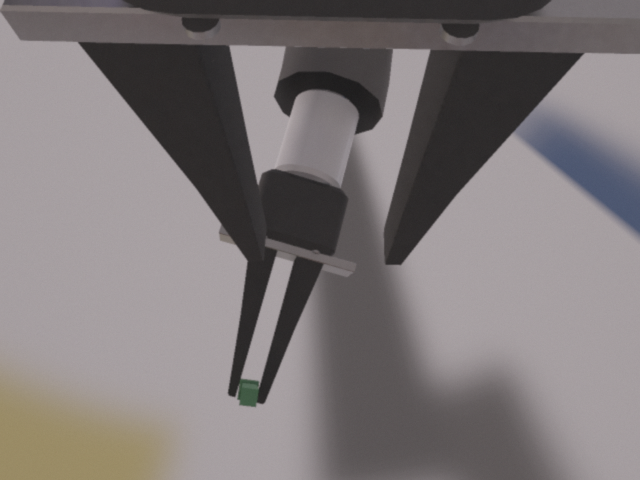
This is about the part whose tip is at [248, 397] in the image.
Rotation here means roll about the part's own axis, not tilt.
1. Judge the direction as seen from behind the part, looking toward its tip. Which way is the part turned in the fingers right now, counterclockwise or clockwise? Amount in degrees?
7° clockwise
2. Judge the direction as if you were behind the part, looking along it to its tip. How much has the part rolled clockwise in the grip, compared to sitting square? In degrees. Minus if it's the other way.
+7
